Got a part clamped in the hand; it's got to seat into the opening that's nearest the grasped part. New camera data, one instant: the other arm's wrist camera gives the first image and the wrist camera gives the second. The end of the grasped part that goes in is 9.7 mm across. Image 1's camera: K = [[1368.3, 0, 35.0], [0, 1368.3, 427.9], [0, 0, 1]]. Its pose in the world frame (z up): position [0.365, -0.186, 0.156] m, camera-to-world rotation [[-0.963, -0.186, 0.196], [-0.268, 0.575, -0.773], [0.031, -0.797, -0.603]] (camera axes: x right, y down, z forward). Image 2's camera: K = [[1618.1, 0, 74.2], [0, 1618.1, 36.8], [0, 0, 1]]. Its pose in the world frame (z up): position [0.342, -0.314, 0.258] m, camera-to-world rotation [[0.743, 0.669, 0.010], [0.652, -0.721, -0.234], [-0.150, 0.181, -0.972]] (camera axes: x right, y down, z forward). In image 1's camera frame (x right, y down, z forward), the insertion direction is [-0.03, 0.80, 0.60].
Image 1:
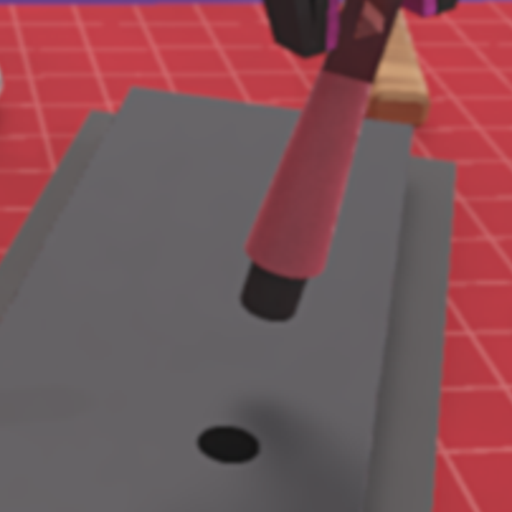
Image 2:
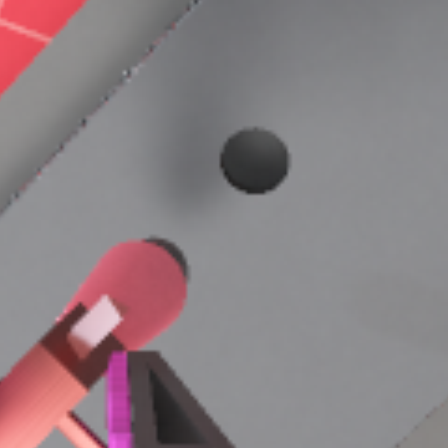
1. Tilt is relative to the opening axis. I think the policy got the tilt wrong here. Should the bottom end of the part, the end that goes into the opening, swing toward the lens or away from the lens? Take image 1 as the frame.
away
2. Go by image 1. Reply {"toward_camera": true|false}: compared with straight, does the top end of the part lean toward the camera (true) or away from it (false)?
{"toward_camera": false}
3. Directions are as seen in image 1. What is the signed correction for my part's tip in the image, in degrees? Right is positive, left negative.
9°
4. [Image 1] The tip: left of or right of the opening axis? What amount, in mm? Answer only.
Right, 3 mm
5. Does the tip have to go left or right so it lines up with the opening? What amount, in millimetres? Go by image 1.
Left, 3 mm
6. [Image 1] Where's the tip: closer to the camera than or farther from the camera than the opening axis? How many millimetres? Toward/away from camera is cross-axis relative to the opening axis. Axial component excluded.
Farther, 18 mm
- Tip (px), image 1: (267, 307)
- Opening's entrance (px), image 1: (228, 444)
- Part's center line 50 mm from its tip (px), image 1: (365, 19)
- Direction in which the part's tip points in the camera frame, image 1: [-0.19, 0.79, 0.58]
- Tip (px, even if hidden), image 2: (156, 269)
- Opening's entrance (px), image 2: (254, 161)
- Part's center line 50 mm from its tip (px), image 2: (49, 381)
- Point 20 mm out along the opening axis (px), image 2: (249, 197)
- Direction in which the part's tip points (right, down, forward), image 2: [0.30, -0.12, 0.95]
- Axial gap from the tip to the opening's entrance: 16 mm
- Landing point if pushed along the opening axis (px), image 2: (167, 235)
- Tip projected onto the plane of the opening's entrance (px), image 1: (254, 386)
